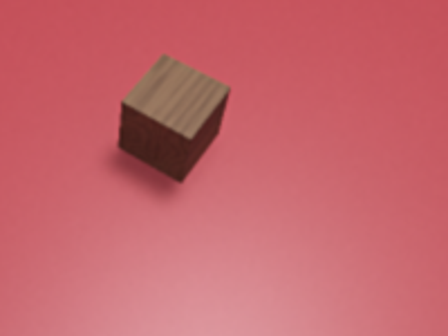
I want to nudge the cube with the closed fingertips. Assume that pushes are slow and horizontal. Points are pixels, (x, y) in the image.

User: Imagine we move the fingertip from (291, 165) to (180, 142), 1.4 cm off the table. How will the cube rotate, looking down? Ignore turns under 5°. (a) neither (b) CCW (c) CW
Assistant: c
